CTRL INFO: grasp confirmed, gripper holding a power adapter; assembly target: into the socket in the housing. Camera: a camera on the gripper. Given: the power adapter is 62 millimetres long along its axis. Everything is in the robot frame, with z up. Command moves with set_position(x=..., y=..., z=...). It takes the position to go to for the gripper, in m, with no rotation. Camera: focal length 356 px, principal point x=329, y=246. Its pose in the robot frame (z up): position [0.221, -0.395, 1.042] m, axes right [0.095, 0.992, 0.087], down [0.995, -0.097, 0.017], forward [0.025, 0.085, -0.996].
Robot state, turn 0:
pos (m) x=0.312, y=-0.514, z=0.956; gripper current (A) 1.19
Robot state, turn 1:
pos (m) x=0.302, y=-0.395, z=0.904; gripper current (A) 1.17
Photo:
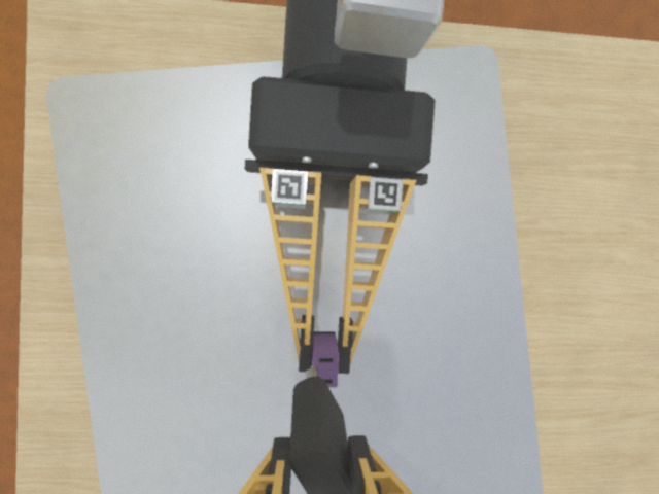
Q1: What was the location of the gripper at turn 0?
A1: x=0.312, y=-0.514, z=0.956
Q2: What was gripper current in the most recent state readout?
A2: 1.17 A
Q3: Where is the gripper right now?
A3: x=0.302, y=-0.395, z=0.904
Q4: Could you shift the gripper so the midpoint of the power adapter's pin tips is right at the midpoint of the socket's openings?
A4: set_position(x=0.300, y=-0.390, z=0.901)
